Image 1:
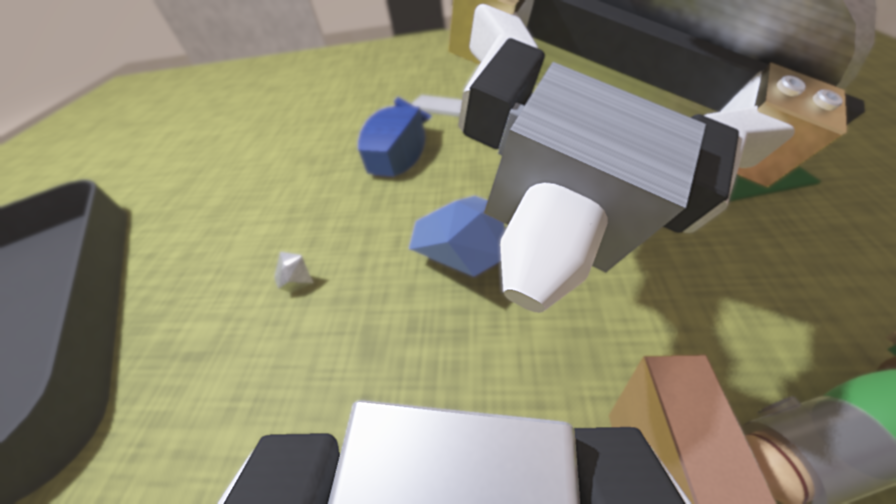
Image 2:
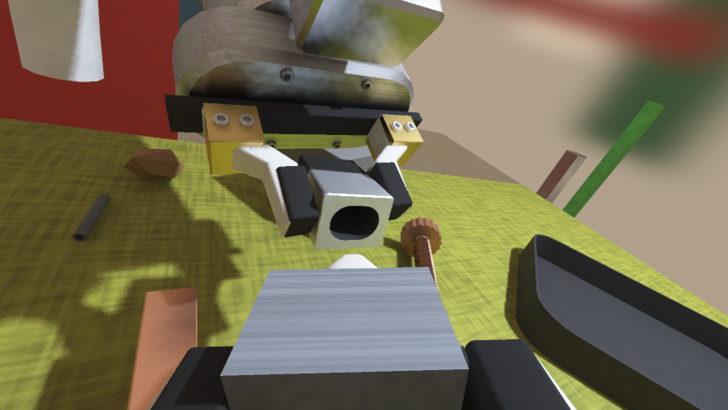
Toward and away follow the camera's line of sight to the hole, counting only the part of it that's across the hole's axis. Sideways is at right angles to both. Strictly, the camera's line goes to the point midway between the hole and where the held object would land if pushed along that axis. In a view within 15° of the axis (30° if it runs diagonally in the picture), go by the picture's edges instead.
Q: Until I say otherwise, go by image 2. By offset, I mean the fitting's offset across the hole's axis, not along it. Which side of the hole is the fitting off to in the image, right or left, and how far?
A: Left, 7 mm

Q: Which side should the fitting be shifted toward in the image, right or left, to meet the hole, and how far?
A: Right, 7 mm

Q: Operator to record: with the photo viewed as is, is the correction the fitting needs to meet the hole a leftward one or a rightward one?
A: Rightward

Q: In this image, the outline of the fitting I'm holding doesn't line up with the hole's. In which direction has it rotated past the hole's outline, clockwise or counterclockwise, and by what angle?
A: Counterclockwise, 13°.

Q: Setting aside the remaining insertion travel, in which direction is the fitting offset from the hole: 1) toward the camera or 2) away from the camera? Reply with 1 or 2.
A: 1

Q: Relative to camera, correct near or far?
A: Far

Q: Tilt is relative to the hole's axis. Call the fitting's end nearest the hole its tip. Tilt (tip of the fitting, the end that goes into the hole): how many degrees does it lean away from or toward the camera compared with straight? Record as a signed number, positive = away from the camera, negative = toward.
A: 15°

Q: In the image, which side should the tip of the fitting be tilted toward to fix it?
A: Left

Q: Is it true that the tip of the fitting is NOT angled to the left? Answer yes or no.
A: yes
